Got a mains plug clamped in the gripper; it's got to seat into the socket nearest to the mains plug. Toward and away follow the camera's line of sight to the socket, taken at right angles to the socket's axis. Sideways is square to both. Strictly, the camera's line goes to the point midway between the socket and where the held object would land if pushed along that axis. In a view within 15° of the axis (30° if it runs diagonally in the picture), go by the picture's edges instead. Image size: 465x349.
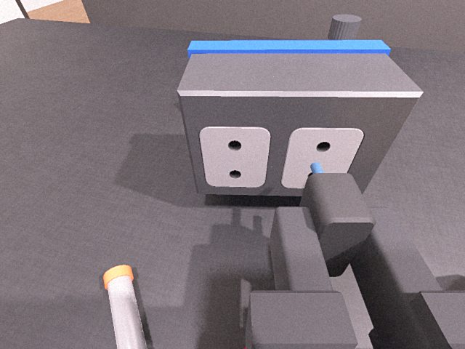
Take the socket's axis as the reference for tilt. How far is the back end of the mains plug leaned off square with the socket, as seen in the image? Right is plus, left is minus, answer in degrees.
4°
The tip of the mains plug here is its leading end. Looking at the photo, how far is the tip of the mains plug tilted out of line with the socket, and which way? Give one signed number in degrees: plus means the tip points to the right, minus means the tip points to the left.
-4°
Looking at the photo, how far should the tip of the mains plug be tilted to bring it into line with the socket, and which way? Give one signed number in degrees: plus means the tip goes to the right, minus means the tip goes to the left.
4°
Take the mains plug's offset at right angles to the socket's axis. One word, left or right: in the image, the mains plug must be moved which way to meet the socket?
right
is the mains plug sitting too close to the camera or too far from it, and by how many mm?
too far from the camera, 3 mm
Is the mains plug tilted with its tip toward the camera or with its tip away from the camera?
It's tilted 3° with its tip away from the camera.
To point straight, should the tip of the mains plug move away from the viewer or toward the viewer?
toward
